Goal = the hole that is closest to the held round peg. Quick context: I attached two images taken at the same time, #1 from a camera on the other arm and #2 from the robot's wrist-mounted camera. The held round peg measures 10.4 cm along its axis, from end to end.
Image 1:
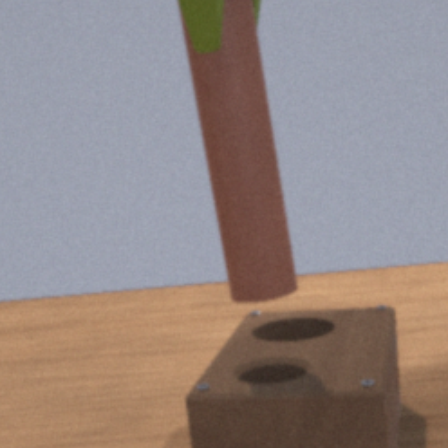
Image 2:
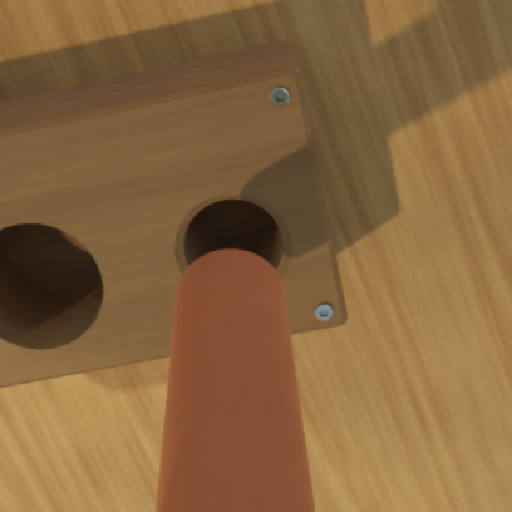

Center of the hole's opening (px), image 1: (272, 369)
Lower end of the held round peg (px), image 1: (264, 293)
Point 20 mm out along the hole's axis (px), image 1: (266, 313)
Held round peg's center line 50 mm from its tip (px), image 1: (239, 143)
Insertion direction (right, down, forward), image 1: [0.10, 0.96, 0.25]
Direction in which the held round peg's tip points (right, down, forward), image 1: [0.17, 0.95, 0.26]
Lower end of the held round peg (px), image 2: (230, 298)
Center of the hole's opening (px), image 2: (233, 249)
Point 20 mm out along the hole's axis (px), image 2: (231, 283)
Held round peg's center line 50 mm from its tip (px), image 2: (233, 450)
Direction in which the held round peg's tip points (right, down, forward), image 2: [0.01, -0.36, 0.93]
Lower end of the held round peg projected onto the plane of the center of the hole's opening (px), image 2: (233, 249)
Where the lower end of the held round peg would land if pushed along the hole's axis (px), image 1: (271, 369)

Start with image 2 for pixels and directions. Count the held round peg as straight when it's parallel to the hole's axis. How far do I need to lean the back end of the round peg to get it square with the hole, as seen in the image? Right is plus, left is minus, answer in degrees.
-2°

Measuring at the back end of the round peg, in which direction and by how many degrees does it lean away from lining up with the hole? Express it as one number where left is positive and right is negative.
-2°

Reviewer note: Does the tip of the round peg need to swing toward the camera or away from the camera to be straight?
The tip needs to swing 4° away from the camera.

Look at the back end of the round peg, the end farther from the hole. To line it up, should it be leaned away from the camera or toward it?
Toward it
